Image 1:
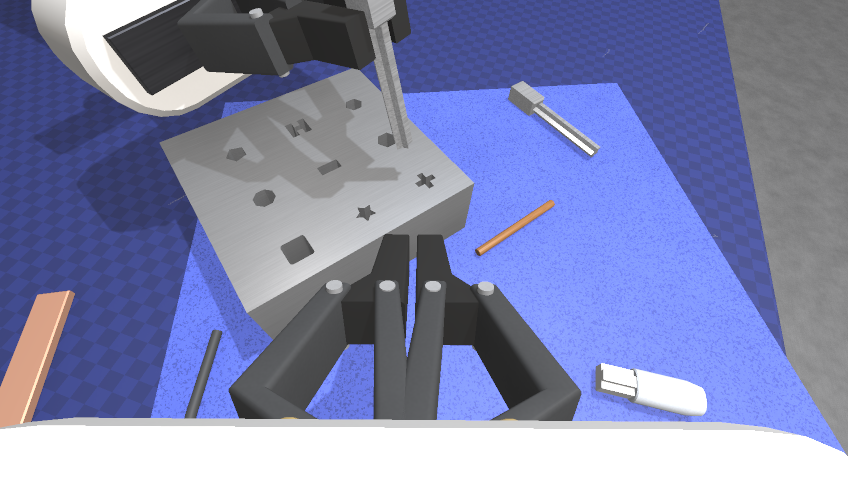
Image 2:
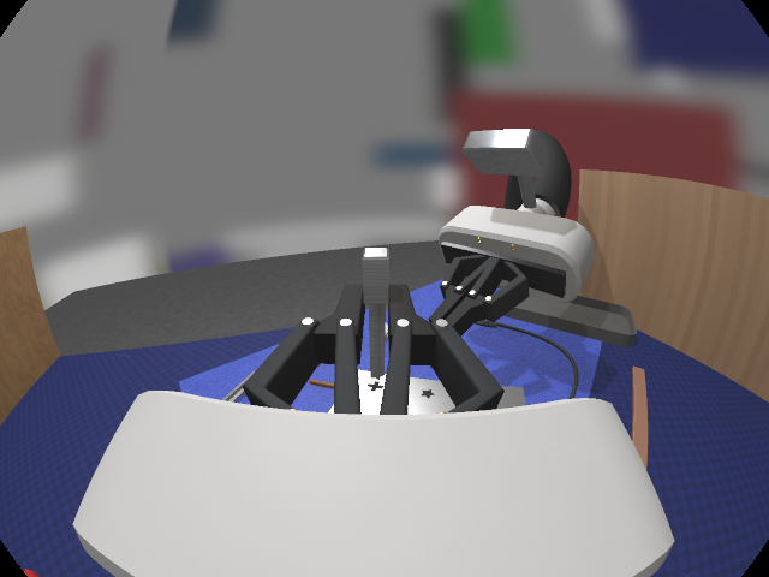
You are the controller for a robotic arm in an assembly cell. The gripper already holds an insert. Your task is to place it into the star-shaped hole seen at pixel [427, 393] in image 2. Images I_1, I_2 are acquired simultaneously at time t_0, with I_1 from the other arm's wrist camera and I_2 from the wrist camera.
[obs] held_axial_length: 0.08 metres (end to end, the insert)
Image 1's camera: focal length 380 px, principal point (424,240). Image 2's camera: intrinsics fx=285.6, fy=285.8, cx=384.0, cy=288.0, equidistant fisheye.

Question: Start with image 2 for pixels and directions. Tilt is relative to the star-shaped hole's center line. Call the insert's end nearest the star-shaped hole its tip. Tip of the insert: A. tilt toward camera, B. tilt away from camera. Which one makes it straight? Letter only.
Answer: A
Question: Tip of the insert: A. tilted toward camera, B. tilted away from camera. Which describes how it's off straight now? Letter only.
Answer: B
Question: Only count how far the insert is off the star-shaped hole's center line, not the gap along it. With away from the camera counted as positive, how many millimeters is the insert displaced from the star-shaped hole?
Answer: -4.8 mm
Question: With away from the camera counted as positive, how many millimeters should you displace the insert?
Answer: 4.8 mm
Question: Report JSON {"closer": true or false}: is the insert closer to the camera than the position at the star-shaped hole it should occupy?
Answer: {"closer": true}
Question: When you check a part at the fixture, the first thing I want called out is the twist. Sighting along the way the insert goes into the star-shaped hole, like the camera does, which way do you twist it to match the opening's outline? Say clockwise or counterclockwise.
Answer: clockwise
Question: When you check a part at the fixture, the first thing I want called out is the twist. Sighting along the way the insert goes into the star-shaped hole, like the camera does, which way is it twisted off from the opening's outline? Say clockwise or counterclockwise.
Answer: counterclockwise
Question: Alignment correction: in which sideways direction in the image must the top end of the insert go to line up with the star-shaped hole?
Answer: Left
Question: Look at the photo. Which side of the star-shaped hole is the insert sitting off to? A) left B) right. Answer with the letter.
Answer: A
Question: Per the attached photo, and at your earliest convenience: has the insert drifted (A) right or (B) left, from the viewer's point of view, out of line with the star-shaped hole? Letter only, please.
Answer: B
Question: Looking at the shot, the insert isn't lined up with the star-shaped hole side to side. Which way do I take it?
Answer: Right
